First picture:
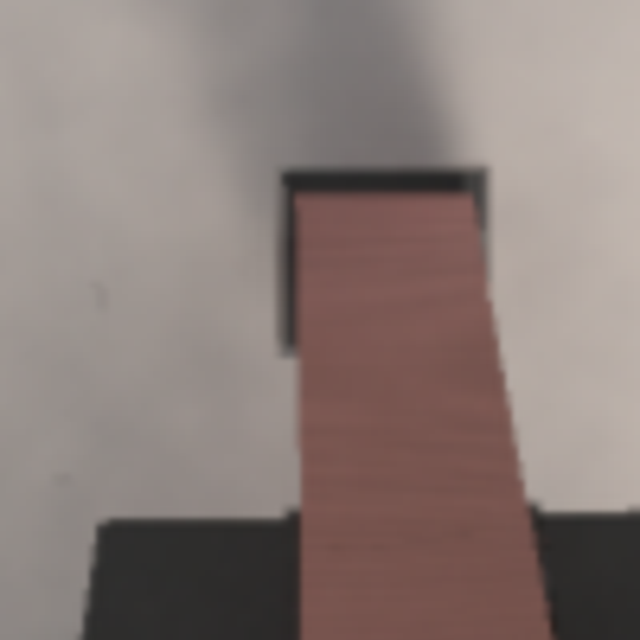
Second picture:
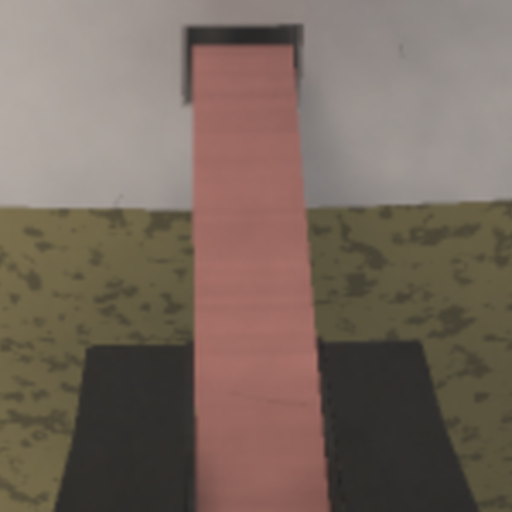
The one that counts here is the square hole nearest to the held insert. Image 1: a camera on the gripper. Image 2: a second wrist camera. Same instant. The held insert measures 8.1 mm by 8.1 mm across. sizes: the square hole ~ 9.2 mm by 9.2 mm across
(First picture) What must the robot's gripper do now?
It's lined up and straight, so slide it straight in.
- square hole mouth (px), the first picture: [383, 263]
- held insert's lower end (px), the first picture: [384, 275]
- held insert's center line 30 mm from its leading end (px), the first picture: [412, 583]
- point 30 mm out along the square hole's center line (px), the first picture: [409, 565]
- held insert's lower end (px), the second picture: [241, 80]
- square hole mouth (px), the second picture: [241, 68]
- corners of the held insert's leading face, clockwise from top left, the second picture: [192, 46], [292, 45], [289, 113], [193, 114]
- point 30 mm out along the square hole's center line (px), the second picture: [254, 364]
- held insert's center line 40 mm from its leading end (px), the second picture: [260, 503]
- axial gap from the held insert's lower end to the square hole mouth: 0.0015 m
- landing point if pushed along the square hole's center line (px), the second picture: [241, 68]
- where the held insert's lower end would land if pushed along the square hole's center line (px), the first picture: [383, 263]
